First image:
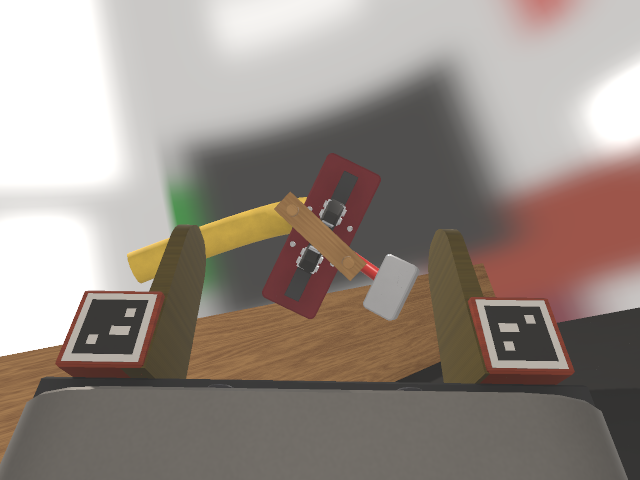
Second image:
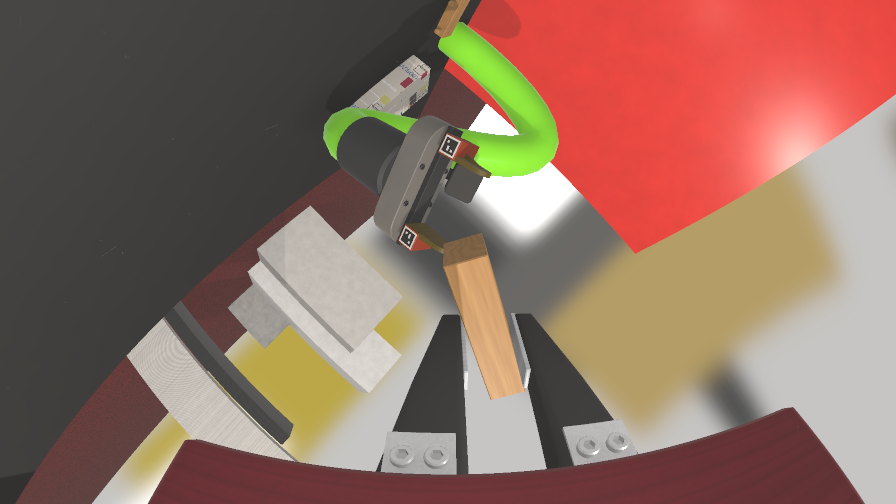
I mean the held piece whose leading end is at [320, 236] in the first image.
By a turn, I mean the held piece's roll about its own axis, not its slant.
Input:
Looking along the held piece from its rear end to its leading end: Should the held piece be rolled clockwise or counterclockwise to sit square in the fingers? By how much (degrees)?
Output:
clockwise, 17°
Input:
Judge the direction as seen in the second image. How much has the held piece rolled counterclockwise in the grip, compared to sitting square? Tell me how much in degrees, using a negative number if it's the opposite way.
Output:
17
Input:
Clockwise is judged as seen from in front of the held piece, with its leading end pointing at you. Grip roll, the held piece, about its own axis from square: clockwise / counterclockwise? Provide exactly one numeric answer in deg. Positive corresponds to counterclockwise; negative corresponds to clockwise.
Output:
-17
